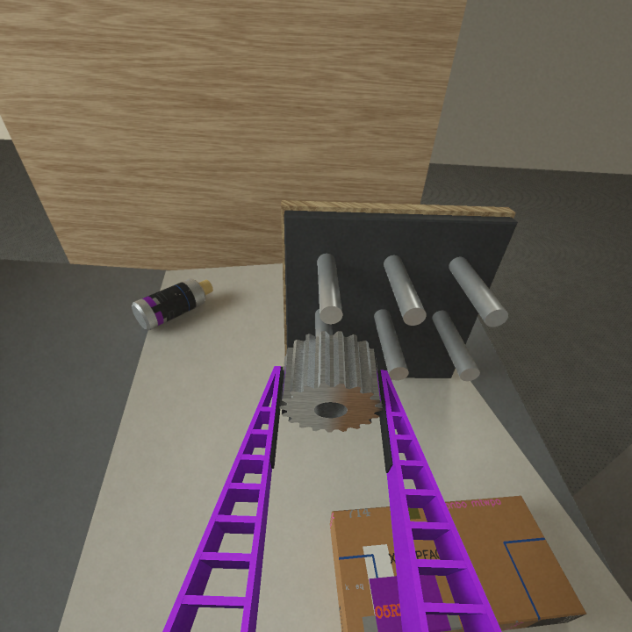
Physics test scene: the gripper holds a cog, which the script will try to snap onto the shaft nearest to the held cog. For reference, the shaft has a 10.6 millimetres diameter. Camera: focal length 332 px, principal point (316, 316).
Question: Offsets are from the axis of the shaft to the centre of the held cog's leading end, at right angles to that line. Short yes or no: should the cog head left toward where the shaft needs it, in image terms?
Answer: No
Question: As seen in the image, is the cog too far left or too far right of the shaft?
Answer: Too far left
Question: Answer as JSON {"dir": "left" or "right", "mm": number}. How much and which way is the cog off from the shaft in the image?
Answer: {"dir": "left", "mm": 2.0}
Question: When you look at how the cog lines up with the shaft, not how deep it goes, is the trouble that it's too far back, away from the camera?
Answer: Yes
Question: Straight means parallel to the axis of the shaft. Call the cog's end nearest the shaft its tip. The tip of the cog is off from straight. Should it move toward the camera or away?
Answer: away
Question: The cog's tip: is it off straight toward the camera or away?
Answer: Toward, by 9°.
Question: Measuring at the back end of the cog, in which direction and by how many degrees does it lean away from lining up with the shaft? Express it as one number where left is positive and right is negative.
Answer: +3°
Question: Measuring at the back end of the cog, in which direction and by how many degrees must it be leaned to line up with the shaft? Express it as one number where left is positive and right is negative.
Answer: -3°
